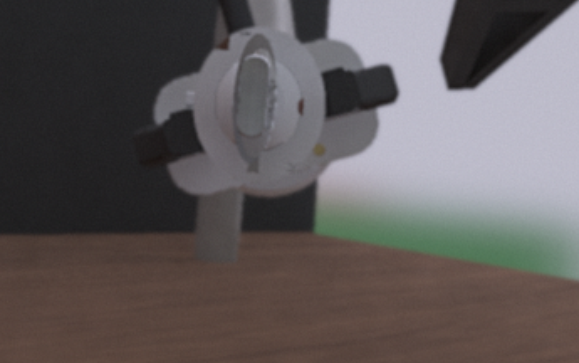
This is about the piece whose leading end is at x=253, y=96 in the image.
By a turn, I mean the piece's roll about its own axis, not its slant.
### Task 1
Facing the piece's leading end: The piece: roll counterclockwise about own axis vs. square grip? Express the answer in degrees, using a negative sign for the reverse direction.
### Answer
-20
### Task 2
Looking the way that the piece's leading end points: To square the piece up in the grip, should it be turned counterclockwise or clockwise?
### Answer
Clockwise
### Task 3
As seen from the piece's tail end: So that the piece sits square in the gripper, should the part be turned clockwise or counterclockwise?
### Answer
Clockwise
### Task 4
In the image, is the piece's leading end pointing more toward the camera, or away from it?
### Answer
Toward
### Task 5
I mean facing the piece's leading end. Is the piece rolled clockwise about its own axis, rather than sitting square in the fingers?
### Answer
Yes
